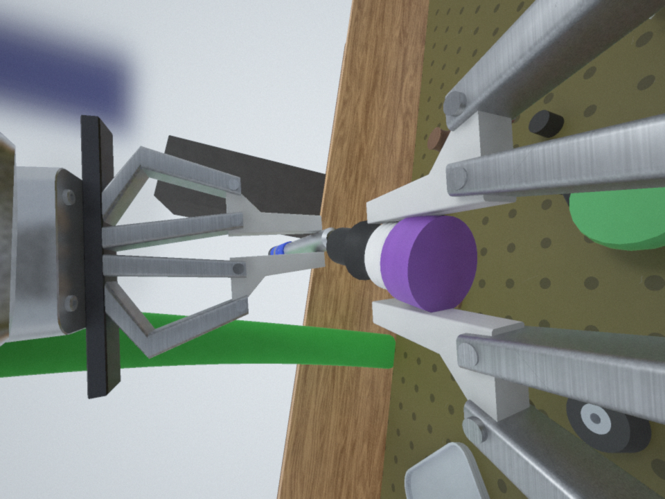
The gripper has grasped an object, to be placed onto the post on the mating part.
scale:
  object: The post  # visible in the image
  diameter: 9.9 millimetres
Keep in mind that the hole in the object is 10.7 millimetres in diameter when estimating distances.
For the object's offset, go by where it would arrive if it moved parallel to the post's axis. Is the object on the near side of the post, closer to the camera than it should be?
Yes

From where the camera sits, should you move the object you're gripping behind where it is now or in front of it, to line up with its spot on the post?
Behind

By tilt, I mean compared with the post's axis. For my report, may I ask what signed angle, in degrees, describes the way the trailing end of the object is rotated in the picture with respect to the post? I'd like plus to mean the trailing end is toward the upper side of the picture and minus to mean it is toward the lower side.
-11.7°

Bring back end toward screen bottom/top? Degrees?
Toward screen top, 11.7°

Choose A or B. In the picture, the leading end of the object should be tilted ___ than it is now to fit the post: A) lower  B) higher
A

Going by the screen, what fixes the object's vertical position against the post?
Bring it higher

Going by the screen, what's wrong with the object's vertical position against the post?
It's low
